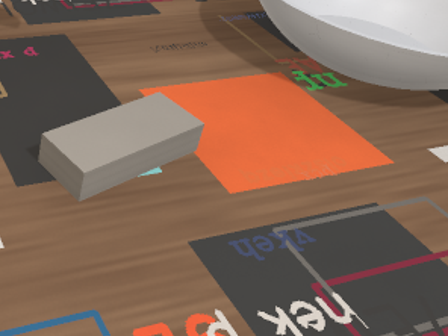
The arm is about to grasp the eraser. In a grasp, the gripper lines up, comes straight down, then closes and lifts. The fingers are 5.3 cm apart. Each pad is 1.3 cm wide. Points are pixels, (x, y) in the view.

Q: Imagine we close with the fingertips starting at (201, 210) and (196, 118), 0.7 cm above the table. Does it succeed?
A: No.
